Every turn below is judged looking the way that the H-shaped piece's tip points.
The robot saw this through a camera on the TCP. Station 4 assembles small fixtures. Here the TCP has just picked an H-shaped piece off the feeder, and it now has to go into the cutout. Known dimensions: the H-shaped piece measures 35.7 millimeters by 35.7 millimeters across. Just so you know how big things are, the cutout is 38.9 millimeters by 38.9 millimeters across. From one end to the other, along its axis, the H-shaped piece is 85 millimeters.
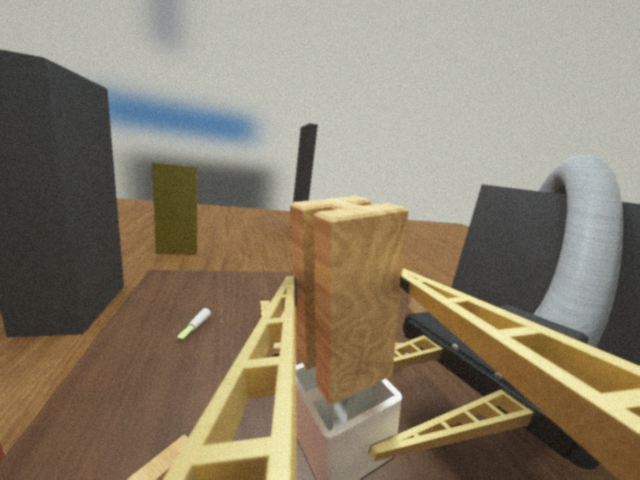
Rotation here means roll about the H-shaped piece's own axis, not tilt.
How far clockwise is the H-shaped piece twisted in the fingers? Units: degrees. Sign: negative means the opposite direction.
-23.0
